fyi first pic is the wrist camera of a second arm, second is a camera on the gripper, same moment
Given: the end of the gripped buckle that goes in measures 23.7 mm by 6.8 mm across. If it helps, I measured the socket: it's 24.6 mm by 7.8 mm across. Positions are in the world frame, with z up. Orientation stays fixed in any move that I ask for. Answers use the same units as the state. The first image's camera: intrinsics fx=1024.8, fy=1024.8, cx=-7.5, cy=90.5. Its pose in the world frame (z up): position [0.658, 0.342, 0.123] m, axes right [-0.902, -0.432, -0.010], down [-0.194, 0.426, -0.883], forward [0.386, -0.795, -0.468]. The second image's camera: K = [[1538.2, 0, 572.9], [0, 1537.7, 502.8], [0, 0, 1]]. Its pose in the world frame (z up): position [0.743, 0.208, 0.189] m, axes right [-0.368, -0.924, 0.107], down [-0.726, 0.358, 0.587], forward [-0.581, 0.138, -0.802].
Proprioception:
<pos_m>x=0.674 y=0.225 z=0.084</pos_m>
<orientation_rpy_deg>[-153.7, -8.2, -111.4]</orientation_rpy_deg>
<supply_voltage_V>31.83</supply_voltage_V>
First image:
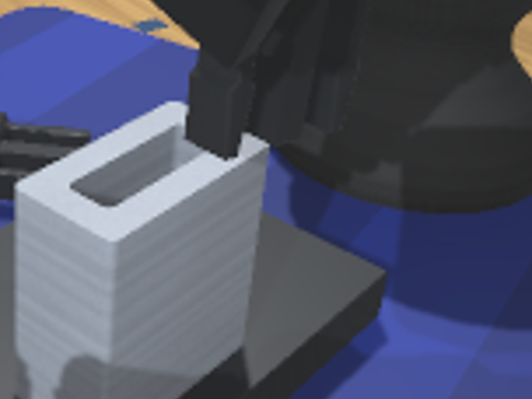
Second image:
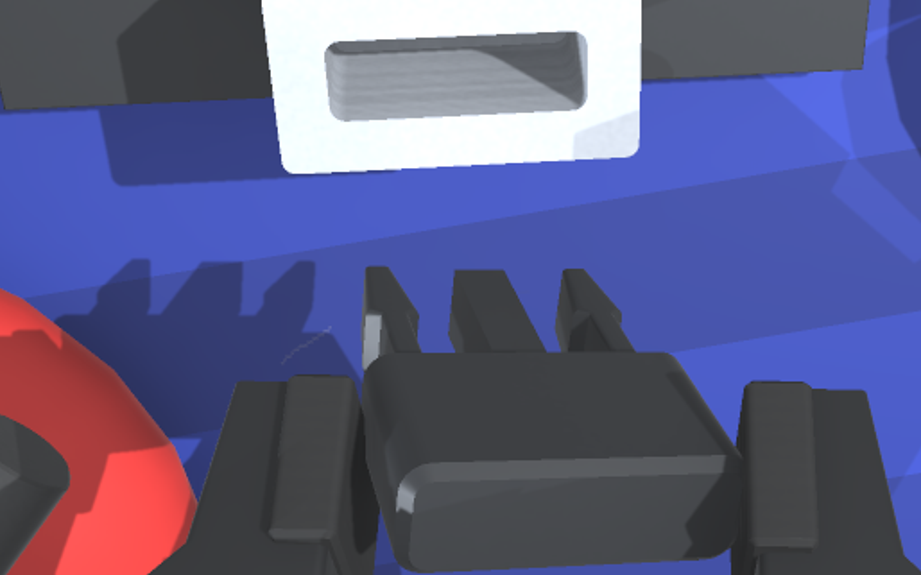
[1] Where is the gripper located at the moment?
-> x=0.674 y=0.225 z=0.084
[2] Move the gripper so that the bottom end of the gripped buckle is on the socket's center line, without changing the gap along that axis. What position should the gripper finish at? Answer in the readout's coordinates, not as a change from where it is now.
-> x=0.690 y=0.219 z=0.084
